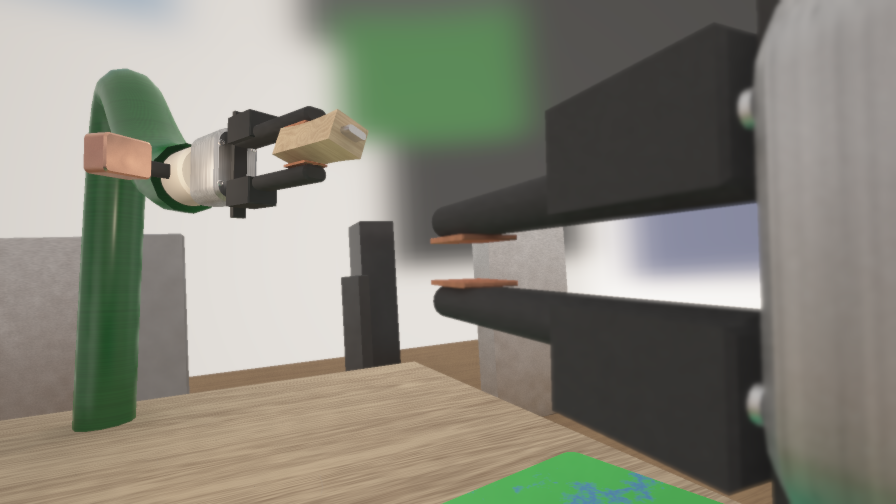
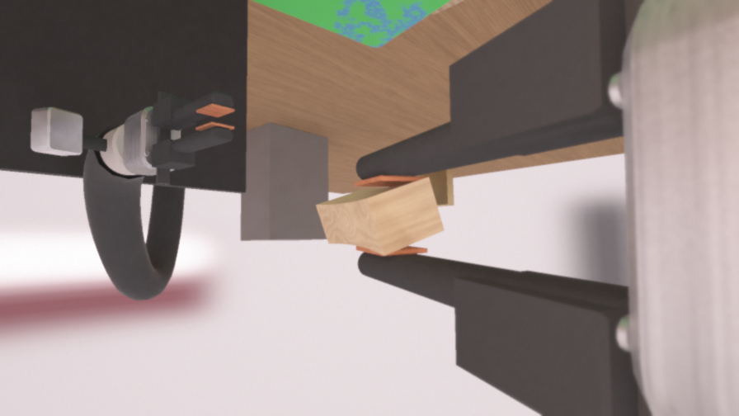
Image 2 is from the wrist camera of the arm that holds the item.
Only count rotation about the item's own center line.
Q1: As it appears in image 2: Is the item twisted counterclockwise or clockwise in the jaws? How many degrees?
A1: 18° counterclockwise
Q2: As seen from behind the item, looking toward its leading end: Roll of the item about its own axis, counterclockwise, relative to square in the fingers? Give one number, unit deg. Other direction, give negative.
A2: 18
